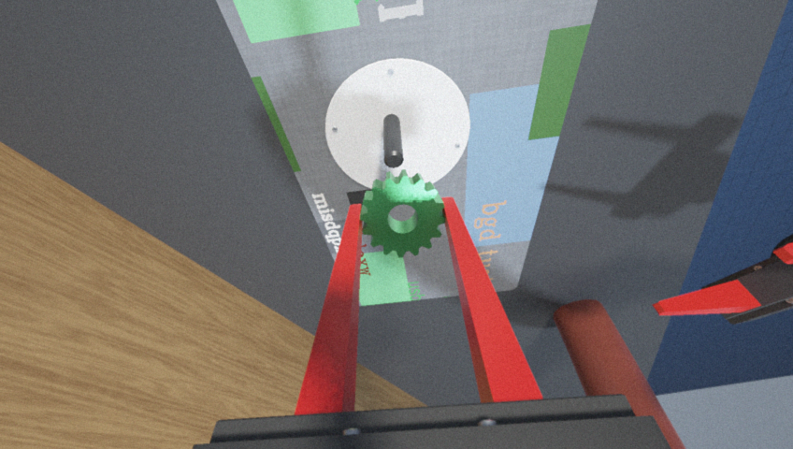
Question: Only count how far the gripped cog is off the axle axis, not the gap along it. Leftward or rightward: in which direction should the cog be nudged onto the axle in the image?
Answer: Leftward
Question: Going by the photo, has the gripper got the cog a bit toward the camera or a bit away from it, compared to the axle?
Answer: A bit toward the camera, 3.3 mm.
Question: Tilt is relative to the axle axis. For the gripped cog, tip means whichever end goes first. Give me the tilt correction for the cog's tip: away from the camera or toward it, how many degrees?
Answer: Toward the camera, 24°
